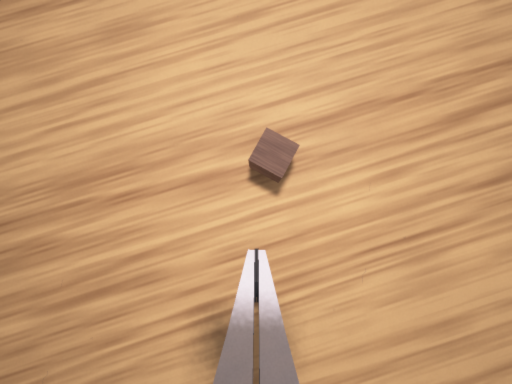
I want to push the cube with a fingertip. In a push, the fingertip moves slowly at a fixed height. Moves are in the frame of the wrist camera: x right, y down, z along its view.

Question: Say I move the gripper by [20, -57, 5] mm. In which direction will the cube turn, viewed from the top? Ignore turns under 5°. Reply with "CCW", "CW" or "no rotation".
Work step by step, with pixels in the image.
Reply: The push goes from [256, 258] to [286, 168].
In the image, it goes mostly up.
The center of mass is at [272, 157].
The push's line passes right of the center of mass.
Pushing up, right of the center of mass, turns it counterclockwise.
Answer: CCW

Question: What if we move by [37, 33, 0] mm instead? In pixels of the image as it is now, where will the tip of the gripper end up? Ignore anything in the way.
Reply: [315, 309]
